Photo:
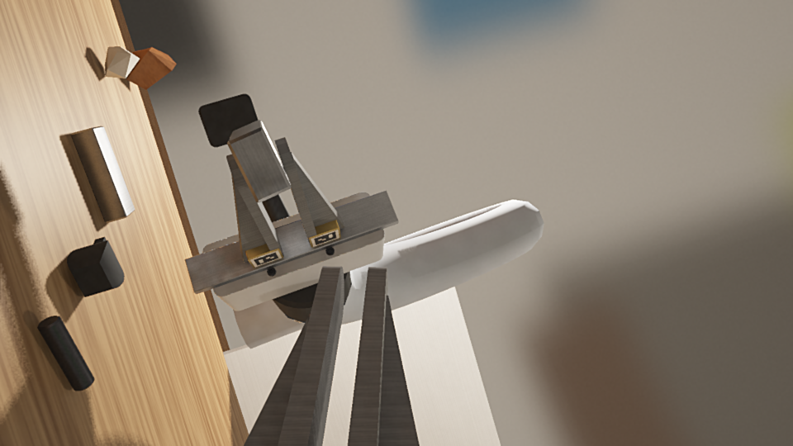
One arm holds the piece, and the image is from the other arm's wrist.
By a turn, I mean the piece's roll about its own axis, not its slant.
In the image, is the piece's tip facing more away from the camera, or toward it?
toward

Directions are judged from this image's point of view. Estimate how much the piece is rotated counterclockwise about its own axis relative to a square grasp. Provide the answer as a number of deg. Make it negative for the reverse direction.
6
